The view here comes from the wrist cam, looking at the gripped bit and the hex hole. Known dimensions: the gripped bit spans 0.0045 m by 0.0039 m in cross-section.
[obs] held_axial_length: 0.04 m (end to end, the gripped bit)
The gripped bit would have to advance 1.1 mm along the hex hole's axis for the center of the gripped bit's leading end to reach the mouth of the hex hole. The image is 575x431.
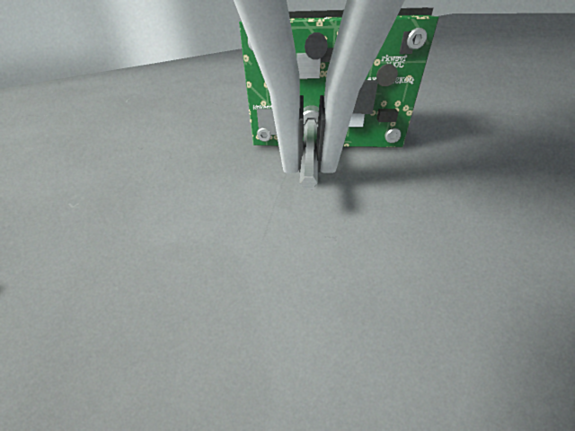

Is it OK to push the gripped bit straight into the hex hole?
Yes. It's lined up and straight, so guide it straight in.
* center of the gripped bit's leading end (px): [311, 125]
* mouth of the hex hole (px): [311, 124]
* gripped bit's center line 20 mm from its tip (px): [310, 148]
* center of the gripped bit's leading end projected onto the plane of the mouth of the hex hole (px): [311, 124]
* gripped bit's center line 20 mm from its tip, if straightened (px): [310, 148]
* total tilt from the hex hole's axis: 0.4 degrees
